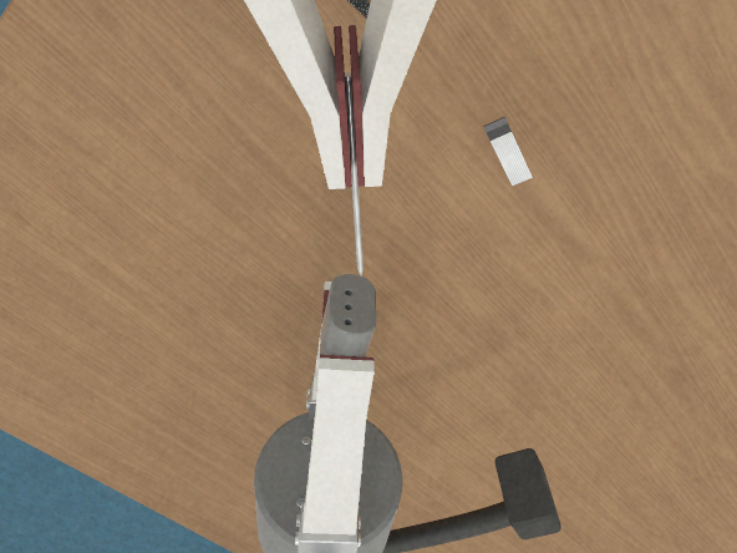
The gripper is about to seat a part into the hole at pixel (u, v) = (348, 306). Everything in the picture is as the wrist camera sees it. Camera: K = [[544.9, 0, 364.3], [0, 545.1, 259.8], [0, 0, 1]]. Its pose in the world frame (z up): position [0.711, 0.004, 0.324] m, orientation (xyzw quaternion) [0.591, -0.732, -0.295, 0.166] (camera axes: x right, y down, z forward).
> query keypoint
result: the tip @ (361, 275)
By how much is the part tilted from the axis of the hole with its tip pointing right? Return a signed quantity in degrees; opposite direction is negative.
15.8
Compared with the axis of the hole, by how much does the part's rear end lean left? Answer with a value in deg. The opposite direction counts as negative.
15.8
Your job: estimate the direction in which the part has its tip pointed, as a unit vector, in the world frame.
[-0.98, 0.19, 0.11]
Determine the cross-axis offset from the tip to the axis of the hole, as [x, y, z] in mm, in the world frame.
[0.6, 0.8, -6.1]
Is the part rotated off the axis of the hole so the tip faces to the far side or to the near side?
near side
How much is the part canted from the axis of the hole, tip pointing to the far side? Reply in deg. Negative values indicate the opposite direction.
-7.4
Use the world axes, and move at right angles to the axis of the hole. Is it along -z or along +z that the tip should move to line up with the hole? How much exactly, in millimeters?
-z, 6.1 mm
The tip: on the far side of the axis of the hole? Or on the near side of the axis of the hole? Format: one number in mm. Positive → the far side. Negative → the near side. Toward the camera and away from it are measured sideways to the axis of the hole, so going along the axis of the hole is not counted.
-6.0
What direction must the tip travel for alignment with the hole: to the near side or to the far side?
far side
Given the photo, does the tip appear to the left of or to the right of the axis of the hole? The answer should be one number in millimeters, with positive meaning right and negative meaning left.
1.3
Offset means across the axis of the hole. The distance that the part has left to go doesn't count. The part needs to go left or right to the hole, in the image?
Left
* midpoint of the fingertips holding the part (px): (353, 160)
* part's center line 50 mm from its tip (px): (351, 127)
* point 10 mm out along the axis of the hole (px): (353, 287)
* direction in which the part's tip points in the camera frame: [0.05, 0.84, 0.54]
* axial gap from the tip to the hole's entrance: 21.8 mm
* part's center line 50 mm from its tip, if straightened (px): (397, 144)
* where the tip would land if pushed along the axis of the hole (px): (348, 319)
